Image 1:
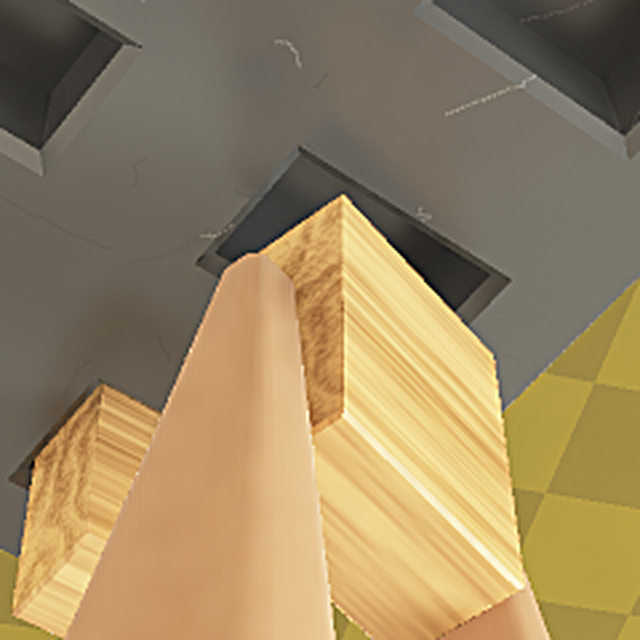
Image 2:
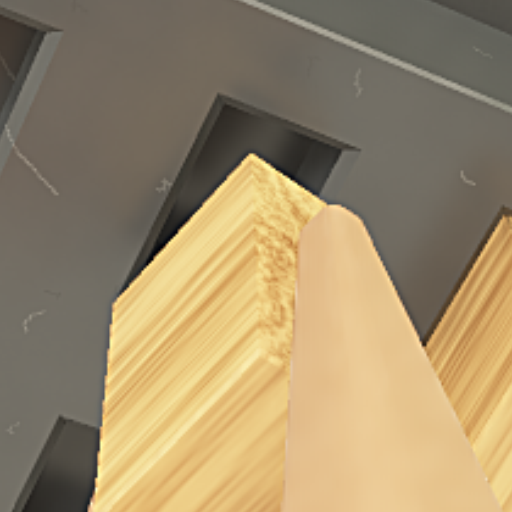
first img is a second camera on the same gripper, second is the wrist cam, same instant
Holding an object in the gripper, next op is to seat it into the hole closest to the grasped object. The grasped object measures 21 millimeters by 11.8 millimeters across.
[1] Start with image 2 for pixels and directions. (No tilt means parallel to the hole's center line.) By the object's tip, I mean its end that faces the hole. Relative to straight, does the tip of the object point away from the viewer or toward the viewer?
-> toward
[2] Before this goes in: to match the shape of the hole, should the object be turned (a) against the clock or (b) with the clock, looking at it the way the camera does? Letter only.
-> a
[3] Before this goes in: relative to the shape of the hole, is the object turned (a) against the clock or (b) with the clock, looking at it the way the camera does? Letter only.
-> b
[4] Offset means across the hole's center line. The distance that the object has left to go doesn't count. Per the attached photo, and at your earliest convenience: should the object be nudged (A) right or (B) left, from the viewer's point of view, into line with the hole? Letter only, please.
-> A
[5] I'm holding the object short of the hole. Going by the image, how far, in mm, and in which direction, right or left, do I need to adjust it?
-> 1.0 mm, right
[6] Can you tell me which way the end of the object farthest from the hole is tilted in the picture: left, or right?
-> Left
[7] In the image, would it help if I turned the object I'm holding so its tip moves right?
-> No
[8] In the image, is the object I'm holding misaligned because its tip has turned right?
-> Yes
